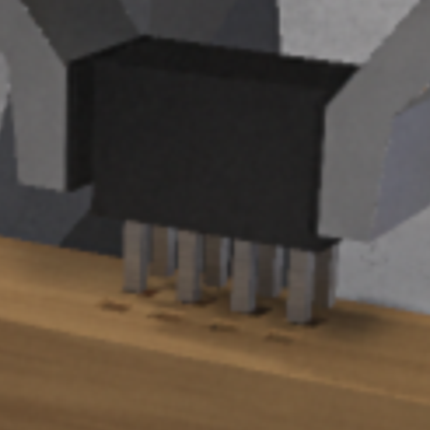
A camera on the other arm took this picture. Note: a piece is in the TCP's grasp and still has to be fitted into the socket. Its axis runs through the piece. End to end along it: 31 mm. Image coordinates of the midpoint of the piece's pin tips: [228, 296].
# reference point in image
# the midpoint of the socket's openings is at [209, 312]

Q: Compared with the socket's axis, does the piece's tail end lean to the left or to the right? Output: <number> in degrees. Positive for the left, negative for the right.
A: 0
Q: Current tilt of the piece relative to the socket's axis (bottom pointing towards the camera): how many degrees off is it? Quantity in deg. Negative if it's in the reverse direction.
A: 0
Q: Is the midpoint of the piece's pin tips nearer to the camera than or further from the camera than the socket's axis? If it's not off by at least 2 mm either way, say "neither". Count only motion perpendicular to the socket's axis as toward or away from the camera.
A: further
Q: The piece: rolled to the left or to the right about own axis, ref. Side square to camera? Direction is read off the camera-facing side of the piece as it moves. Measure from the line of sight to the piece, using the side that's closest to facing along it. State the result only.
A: left
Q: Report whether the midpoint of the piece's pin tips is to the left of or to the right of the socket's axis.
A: right
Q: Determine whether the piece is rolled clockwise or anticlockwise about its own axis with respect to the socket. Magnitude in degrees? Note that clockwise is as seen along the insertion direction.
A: 0 degrees
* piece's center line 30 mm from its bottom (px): [239, 72]
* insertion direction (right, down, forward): [-0.03, 0.92, 0.39]
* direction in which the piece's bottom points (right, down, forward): [-0.03, 0.92, 0.39]
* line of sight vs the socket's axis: 72 degrees
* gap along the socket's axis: 1.3 mm
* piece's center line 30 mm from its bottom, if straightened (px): [239, 73]
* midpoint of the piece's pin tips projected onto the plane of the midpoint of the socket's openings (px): [228, 306]
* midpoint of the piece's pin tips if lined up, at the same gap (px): [210, 303]
